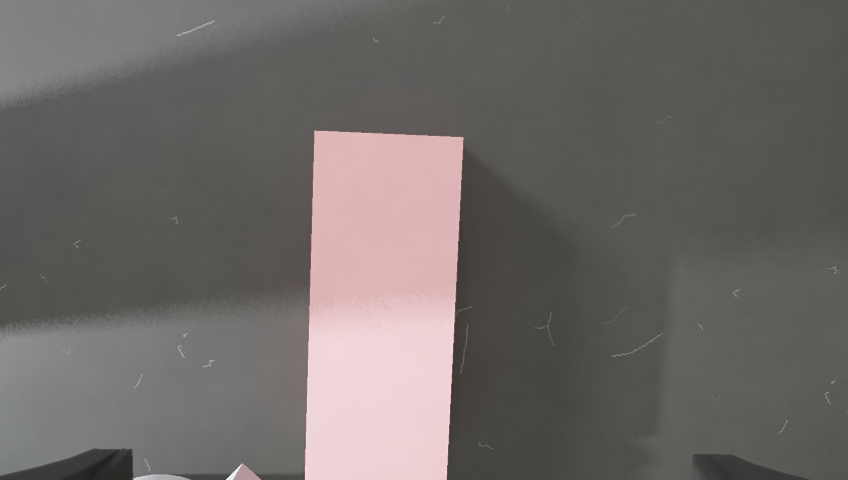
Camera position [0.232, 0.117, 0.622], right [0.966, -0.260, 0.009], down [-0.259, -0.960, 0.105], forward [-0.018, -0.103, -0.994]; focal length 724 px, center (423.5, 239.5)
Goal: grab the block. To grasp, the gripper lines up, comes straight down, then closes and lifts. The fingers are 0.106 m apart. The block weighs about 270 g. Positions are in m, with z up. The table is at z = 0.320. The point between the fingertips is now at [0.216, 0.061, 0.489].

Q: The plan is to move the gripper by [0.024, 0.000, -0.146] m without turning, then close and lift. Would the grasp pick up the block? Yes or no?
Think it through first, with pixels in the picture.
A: Open fingertips: [338, 294] and [610, 297]
Their height above the table: 0.023 m
Way in: a finger hits the block at [327, 313].
Answer: No
